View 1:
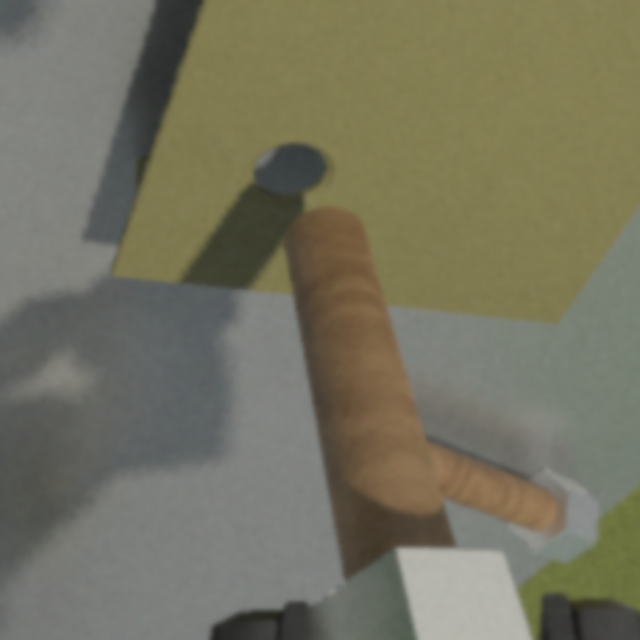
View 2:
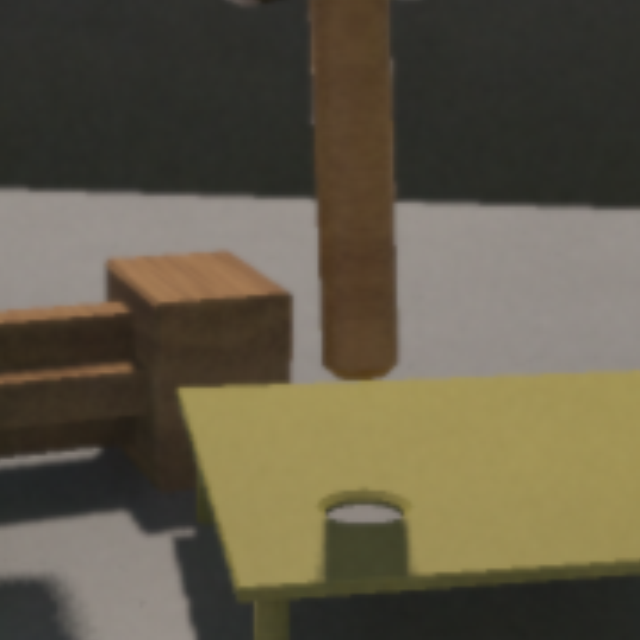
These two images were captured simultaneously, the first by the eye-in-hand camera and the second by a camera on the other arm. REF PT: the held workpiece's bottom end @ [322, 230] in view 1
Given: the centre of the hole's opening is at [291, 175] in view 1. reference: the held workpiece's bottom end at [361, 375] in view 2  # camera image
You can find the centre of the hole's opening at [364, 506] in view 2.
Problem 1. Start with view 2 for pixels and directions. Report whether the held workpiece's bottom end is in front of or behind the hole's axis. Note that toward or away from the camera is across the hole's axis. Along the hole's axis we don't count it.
Behind
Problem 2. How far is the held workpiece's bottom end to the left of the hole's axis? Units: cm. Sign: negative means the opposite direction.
0.10
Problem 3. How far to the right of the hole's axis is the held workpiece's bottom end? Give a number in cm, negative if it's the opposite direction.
-0.10
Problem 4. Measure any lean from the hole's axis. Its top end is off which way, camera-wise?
Away from the camera.
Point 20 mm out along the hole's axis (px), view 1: [307, 264]
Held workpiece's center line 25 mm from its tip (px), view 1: [351, 354]
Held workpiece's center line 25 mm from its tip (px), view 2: [356, 218]
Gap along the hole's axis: 1.93 cm
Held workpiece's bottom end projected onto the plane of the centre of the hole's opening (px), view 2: [358, 491]
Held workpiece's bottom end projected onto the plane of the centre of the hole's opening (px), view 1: [305, 146]
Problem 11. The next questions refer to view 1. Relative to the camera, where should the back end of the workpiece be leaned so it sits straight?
Away from the camera
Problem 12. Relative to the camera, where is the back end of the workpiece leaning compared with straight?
Toward the camera
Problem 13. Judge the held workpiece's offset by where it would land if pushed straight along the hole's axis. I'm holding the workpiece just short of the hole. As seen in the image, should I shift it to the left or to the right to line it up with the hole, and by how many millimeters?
To the left, 3.3 mm
